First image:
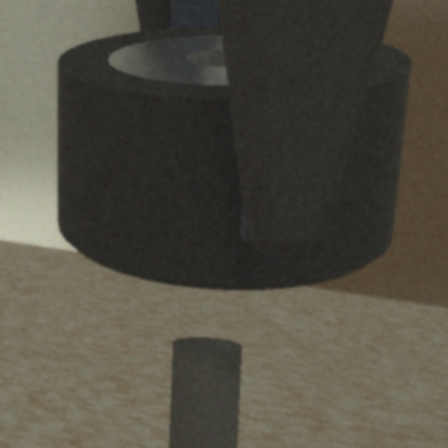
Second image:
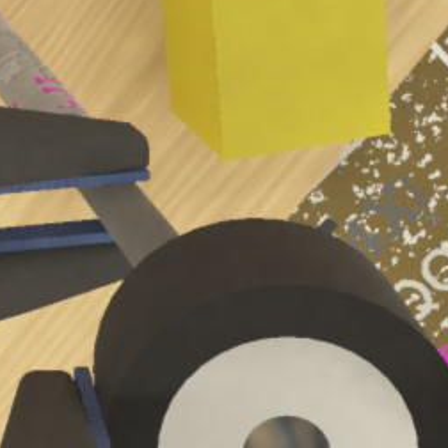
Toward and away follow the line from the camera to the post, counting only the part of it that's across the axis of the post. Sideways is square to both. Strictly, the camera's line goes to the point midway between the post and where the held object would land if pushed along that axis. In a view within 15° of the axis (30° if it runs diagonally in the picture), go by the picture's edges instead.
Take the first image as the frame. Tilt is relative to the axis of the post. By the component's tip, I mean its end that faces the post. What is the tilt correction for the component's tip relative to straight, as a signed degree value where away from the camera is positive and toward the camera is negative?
-13°
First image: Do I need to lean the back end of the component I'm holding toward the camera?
No.
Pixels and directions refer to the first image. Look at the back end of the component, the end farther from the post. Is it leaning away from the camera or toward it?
Toward it
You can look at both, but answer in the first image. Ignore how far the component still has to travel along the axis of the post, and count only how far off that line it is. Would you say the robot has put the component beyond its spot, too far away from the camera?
Yes
